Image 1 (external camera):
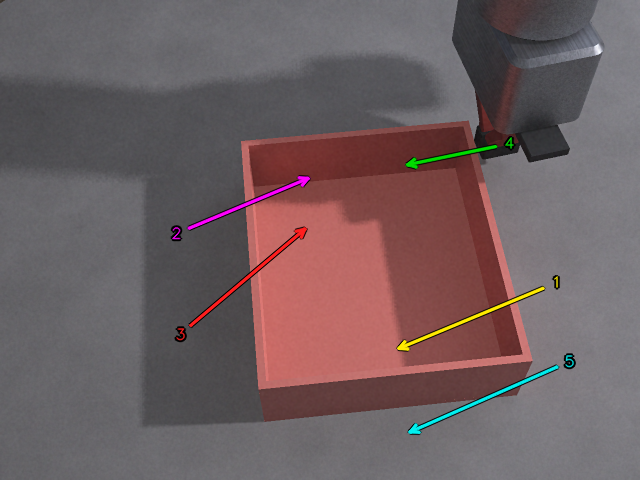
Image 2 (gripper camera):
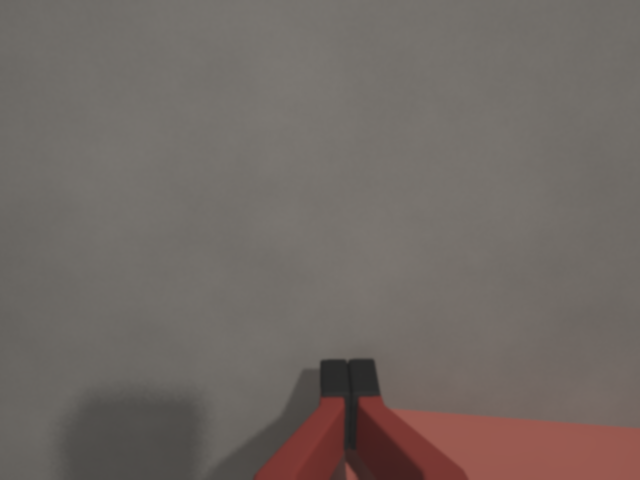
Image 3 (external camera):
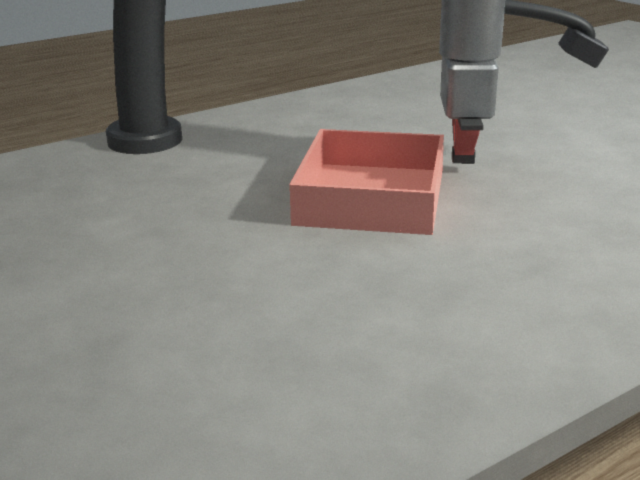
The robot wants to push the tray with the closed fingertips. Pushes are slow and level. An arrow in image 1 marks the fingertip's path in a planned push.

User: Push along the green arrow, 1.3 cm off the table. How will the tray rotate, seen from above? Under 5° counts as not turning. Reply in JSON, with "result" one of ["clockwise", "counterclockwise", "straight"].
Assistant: {"result": "counterclockwise"}

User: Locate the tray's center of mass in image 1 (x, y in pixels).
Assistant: [372, 269]
